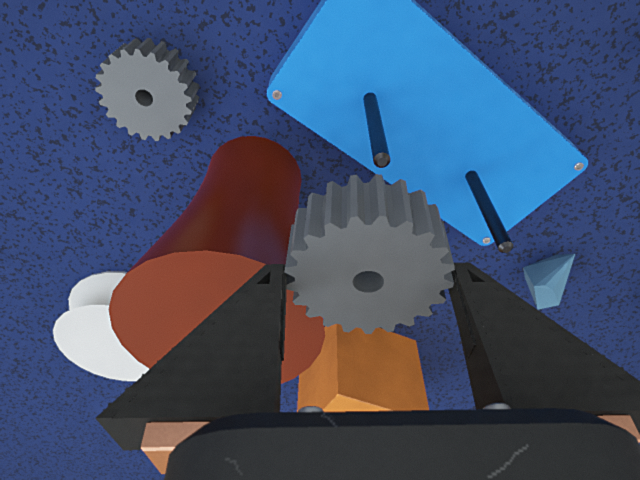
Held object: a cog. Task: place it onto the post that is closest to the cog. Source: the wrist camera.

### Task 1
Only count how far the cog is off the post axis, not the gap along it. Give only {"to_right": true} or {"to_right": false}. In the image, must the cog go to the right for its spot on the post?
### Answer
{"to_right": true}

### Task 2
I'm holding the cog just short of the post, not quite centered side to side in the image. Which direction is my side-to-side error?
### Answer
Leftward.

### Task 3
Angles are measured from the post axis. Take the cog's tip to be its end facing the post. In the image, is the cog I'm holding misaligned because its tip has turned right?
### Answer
Yes

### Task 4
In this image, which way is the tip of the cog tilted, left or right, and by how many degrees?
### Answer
Right, 2 degrees

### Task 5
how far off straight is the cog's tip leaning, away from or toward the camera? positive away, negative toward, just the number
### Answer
-2°
